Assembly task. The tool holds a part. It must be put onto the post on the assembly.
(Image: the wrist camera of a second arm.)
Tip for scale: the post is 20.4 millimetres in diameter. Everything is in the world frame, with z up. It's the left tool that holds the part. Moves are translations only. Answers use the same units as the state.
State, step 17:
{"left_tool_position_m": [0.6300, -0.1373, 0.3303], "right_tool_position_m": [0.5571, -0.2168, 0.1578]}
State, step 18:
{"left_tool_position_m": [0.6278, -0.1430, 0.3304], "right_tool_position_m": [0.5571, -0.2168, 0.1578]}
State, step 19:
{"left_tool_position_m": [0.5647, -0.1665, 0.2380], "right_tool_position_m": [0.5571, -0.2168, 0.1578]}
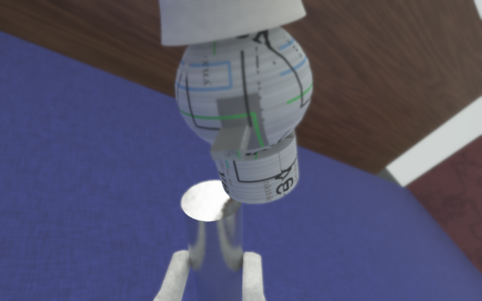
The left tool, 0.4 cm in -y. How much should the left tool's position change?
[0.0000, -0.0040, 0.0000]
